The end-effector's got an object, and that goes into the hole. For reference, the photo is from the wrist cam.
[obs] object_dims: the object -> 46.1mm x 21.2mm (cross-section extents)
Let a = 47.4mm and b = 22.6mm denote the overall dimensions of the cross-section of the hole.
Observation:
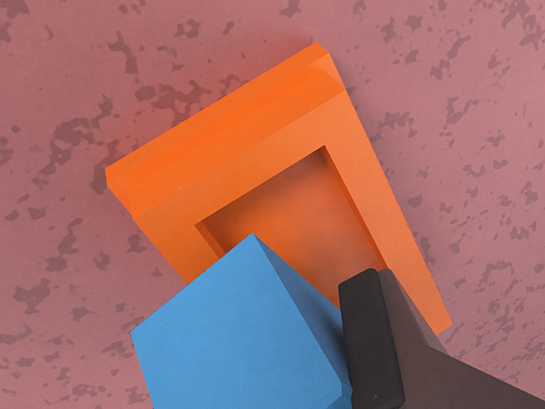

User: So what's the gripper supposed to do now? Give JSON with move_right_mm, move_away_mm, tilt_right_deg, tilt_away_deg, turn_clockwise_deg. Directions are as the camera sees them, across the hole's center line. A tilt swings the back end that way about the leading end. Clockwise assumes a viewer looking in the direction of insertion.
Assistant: {"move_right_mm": 11.2, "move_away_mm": -0.8, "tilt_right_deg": -3, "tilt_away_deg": -10, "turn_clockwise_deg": 9}
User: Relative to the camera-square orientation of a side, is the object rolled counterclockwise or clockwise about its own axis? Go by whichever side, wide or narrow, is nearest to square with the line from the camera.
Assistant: Counterclockwise
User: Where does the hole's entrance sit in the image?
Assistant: (320, 281)
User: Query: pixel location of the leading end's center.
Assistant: (271, 334)
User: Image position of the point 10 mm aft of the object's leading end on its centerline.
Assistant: (298, 385)
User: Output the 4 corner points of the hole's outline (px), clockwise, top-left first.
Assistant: (193, 225), (324, 144), (417, 323), (317, 388)
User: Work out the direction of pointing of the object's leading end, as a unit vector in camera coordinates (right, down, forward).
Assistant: [-0.44, -0.54, 0.72]
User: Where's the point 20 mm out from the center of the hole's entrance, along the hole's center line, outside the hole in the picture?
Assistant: (373, 371)
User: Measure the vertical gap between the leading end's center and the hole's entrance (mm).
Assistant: 4.4
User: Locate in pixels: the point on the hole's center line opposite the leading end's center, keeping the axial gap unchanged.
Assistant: (330, 298)
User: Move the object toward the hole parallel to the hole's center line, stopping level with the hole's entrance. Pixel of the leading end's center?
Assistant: (263, 315)
